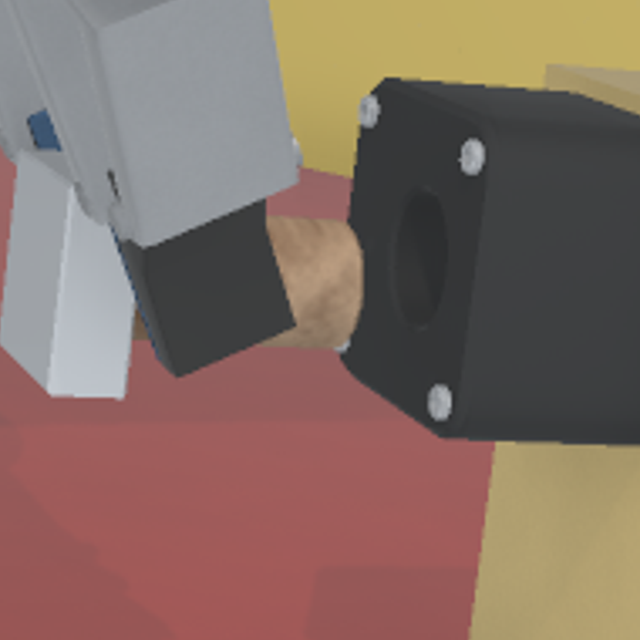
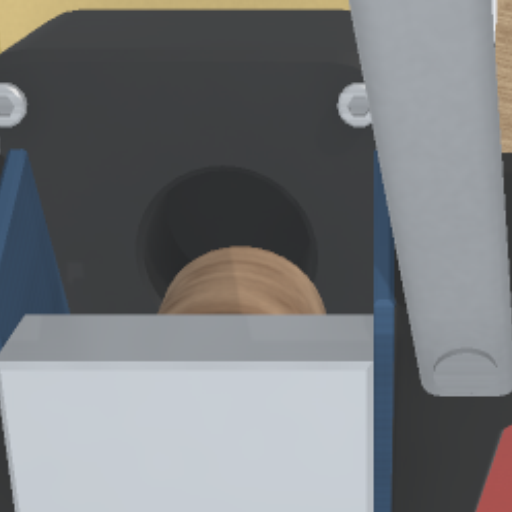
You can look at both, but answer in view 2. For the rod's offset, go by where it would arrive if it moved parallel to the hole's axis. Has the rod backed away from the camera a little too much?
Yes
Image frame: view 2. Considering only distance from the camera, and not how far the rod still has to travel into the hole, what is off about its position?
It is too far from the camera
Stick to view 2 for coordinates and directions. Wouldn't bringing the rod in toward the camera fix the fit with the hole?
Yes
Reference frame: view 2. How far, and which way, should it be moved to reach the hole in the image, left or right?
3.8 mm left
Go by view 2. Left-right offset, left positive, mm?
-3.8 mm
